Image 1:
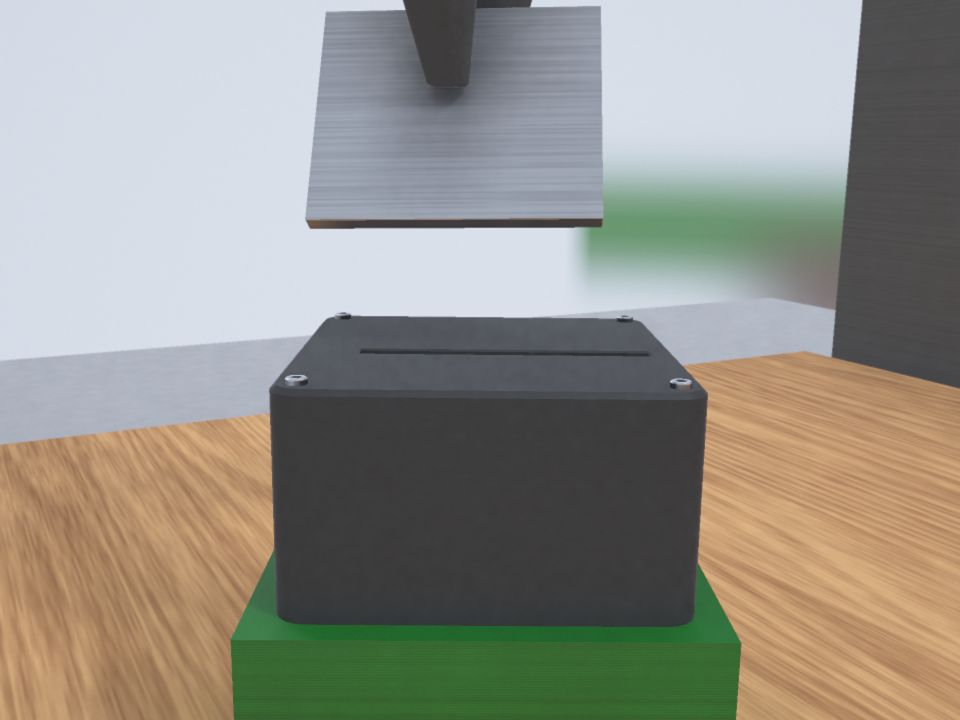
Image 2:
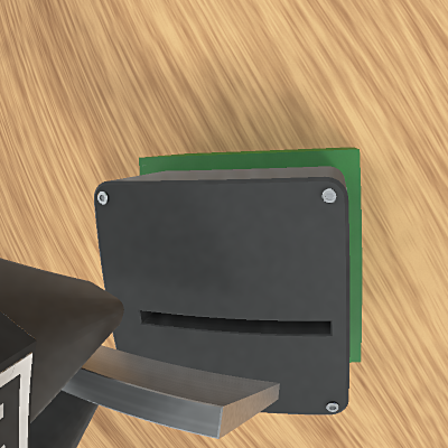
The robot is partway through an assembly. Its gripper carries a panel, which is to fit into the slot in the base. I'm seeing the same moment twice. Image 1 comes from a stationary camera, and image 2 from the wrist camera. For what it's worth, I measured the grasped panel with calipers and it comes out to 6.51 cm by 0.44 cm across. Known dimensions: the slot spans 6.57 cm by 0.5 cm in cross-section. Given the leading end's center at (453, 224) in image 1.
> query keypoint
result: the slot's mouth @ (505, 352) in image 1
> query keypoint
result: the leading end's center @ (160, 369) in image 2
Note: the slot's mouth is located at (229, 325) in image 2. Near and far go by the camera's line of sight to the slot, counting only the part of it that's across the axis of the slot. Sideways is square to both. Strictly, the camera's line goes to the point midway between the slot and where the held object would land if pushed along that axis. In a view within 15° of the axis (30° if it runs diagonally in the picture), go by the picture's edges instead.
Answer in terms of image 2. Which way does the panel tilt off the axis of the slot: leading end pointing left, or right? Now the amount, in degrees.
17 degrees right
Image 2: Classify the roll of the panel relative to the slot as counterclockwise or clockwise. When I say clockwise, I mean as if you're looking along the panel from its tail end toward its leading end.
Clockwise
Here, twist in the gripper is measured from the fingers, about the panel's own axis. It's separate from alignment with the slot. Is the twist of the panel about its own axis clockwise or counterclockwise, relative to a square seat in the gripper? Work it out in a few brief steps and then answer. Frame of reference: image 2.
Across its leading end, its midline runs from (159, 376) to (161, 361)
Square in the fingers, that would run from (156, 375) to (164, 362)
So it's rolled about 23° counterclockwise
So: Counterclockwise
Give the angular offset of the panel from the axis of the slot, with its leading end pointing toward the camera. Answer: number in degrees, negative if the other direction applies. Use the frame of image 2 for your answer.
-28
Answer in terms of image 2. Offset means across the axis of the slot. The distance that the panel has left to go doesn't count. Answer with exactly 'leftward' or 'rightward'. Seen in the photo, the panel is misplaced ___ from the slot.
leftward
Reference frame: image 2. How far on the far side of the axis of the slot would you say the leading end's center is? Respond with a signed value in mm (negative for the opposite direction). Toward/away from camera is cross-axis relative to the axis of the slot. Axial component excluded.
7.7
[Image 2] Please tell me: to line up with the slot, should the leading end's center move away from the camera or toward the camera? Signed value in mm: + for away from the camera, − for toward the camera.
-7.7
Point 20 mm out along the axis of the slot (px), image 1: (506, 264)
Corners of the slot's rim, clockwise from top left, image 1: (360, 348), (648, 351), (652, 356), (358, 353)
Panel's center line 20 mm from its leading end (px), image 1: (456, 144)
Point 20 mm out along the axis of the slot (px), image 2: (210, 355)
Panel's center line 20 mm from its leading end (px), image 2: (125, 367)
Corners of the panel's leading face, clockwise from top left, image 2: (68, 334), (280, 383), (278, 399), (66, 347)
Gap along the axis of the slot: 28.8 mm
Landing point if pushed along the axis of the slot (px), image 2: (195, 325)
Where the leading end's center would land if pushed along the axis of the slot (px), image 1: (452, 352)
